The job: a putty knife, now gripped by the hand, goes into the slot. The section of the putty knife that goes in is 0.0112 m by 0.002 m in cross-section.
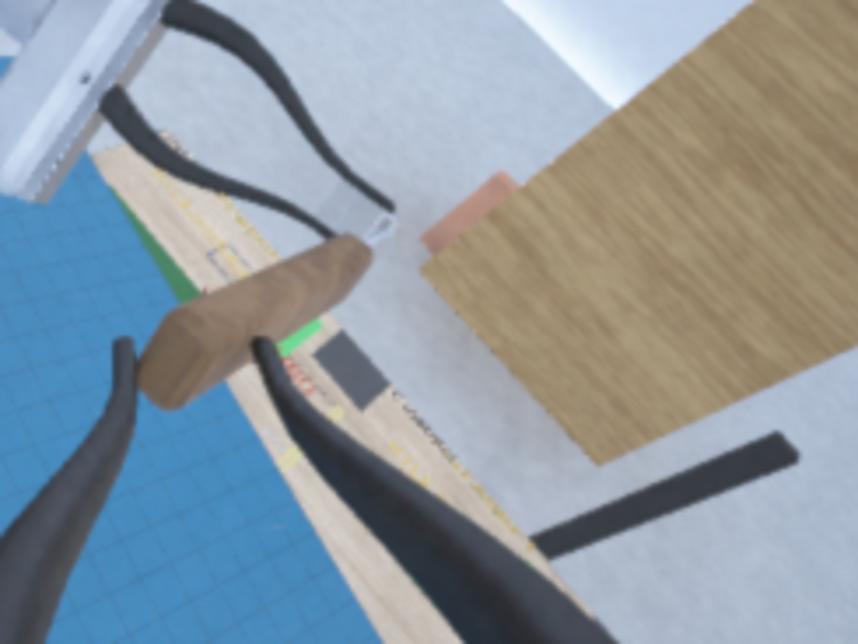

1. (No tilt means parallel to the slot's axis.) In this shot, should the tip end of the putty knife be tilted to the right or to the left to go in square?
It should be tilted to the left.

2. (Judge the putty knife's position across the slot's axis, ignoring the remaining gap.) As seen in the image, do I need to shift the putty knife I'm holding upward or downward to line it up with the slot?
downward

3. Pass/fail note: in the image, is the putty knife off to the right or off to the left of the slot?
Off to the left

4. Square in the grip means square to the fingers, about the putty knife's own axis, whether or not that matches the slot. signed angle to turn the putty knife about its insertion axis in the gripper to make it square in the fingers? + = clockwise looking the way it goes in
-32°

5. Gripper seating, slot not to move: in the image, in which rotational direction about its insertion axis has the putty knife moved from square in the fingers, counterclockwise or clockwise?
Clockwise

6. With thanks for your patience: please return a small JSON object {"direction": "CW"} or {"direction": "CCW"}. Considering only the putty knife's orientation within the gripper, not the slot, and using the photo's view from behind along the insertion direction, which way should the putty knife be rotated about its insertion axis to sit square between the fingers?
{"direction": "CCW"}

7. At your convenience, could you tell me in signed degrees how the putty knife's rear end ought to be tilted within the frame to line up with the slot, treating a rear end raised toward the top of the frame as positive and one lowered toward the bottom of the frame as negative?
-3°
